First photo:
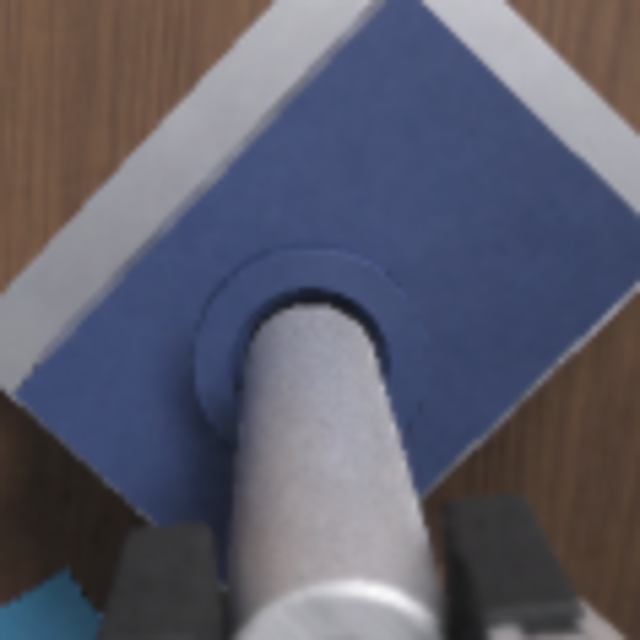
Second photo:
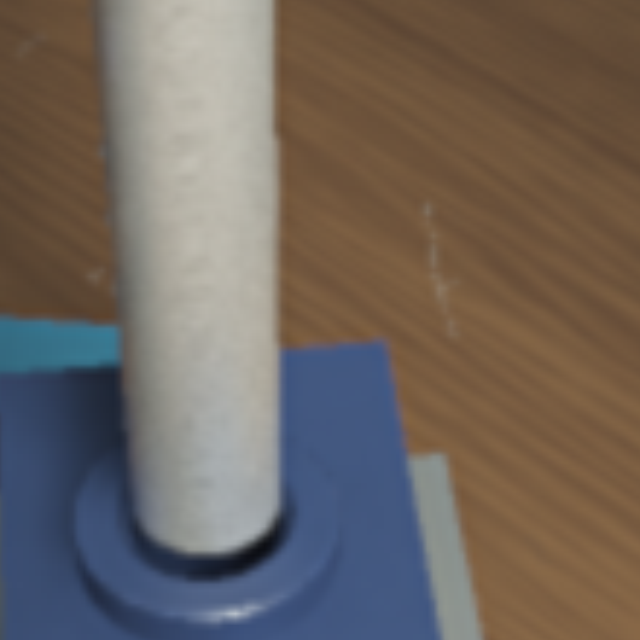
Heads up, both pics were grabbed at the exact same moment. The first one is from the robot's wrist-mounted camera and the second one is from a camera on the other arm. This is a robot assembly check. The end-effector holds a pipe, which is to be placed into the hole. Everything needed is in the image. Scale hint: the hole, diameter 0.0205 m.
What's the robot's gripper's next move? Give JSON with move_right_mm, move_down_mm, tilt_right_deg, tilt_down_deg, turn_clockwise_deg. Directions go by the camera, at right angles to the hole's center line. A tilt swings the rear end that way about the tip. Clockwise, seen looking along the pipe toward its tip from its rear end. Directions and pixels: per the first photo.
{"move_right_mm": 0.0, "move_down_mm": 0.2, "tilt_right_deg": 0, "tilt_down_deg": 0, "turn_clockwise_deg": 0}
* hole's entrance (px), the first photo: (310, 366)
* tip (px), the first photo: (310, 369)
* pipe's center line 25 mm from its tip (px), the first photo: (314, 410)
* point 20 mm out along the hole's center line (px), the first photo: (313, 397)
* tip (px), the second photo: (206, 496)
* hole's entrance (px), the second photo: (205, 512)
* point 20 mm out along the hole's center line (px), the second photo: (200, 409)
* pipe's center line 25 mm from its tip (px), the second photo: (199, 365)
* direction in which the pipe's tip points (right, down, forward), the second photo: [0.05, 0.65, 0.76]
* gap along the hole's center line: 3.3 mm
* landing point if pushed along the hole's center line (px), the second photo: (207, 512)
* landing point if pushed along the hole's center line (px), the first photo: (309, 364)
